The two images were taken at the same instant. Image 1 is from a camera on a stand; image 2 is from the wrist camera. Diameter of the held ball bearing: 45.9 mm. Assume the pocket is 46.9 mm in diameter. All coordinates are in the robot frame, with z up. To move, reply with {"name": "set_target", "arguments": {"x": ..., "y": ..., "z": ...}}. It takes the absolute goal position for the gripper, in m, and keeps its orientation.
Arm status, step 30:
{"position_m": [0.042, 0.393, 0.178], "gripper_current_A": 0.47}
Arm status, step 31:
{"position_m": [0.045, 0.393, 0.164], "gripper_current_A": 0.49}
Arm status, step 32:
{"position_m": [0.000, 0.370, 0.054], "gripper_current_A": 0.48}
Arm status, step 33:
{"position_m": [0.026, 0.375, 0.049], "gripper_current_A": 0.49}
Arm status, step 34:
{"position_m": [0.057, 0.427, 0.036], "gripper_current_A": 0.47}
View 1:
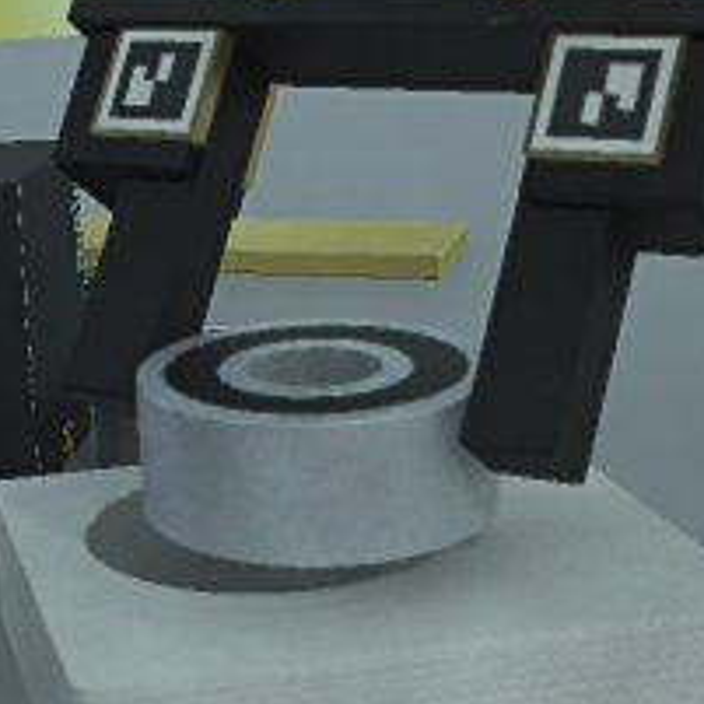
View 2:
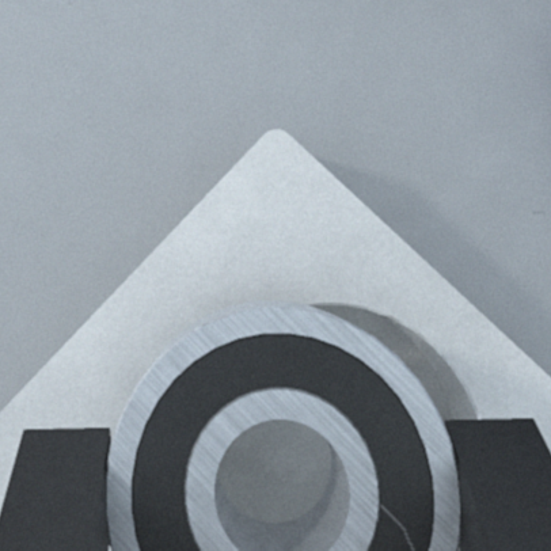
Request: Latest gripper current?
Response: 0.47 A
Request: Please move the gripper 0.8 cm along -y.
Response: {"name": "set_target", "arguments": {"x": 0.057, "y": 0.419, "z": 0.036}}
